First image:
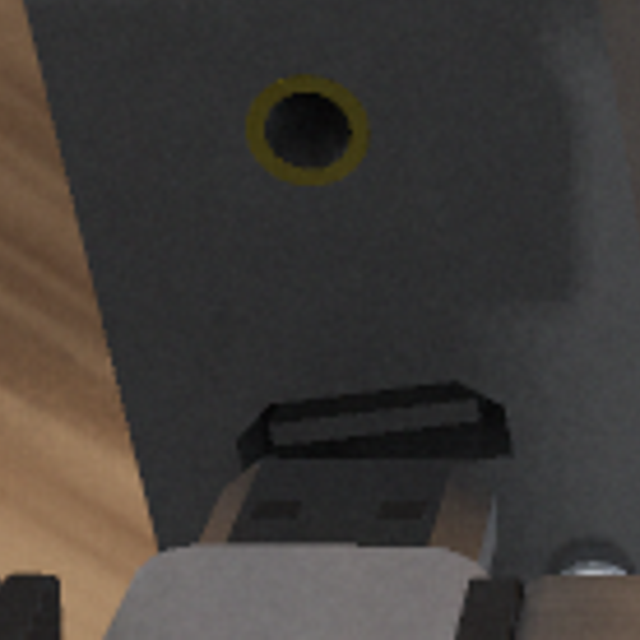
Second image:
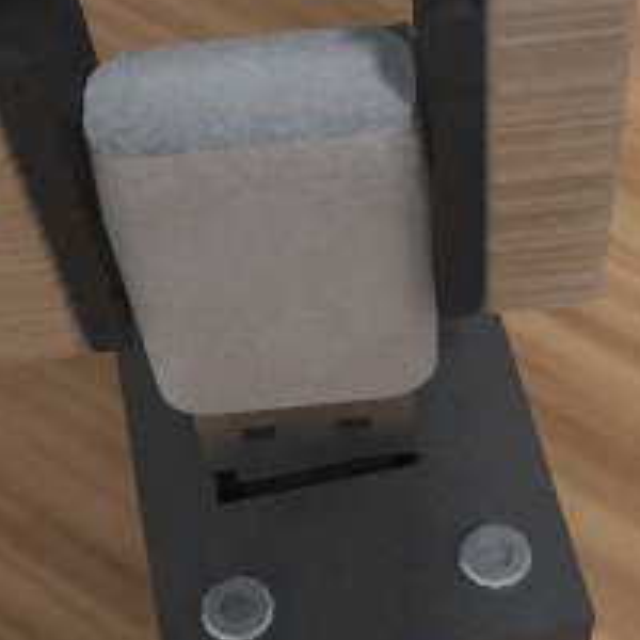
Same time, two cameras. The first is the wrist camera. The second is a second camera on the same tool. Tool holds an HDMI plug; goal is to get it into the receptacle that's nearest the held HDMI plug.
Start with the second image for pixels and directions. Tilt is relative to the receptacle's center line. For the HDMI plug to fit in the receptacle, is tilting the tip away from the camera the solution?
Yes
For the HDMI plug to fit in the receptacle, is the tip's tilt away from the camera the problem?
No
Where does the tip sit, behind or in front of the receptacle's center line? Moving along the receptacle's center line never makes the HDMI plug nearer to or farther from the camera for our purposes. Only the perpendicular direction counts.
in front
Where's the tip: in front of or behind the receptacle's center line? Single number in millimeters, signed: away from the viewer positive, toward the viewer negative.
-0.8
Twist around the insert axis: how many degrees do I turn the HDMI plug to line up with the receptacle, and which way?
7.8°, counterclockwise
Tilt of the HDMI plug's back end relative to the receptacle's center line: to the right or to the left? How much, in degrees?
left, 0.9°
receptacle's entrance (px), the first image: (371,432)
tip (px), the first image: (360,494)
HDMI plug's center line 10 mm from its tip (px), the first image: (311,633)
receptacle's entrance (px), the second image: (313,454)
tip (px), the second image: (312,436)
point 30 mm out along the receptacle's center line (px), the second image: (269,168)
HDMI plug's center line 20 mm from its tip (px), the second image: (275,237)
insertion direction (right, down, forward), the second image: [0.05, 0.46, 0.89]
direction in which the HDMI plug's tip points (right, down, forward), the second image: [0.08, 0.51, 0.86]
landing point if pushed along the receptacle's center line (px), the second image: (316,463)
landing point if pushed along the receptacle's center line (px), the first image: (375,445)
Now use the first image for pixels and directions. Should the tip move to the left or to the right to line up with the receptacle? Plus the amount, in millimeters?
left, 0.4 mm
